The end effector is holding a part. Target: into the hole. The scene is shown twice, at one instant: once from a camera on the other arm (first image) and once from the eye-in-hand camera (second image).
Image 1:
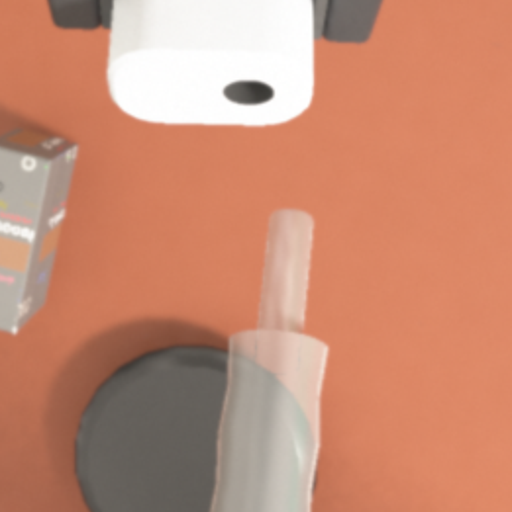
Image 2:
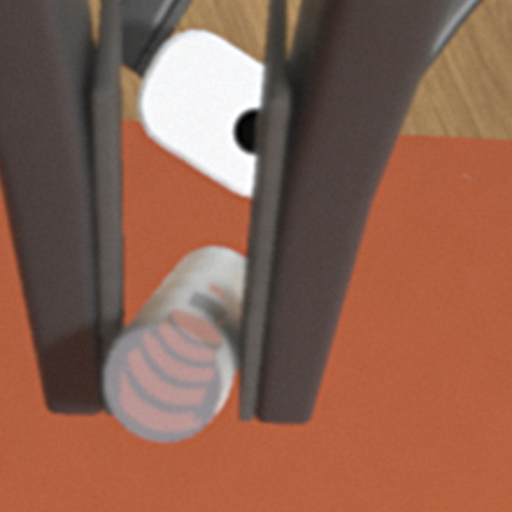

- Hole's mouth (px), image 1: [248, 92]
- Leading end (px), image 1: [291, 216]
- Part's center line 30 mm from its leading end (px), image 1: [266, 462]
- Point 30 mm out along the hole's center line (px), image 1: [242, 348]
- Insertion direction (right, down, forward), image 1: [0.01, -0.90, 0.43]
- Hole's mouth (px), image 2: [255, 131]
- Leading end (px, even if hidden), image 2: [225, 276]
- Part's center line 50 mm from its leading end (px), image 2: [182, 349]
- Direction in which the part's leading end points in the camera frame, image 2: [0.08, -0.38, 0.92]
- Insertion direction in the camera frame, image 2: [-0.03, -0.38, 0.93]
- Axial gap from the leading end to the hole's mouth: 7 mm
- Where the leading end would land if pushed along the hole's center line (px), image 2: [224, 268]
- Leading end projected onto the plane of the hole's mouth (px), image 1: [292, 163]
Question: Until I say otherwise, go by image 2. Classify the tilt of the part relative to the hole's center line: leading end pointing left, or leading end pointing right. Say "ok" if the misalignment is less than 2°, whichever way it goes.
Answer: Right
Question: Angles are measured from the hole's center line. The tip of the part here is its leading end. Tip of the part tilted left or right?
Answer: Right
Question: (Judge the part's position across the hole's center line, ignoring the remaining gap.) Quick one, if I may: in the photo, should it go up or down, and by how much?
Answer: Up, 17 mm
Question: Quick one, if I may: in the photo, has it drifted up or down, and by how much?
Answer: Down, 17 mm
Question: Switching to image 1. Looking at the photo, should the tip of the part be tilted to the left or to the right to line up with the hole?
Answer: To the left.
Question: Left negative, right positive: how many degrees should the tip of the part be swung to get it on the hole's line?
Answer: -5°
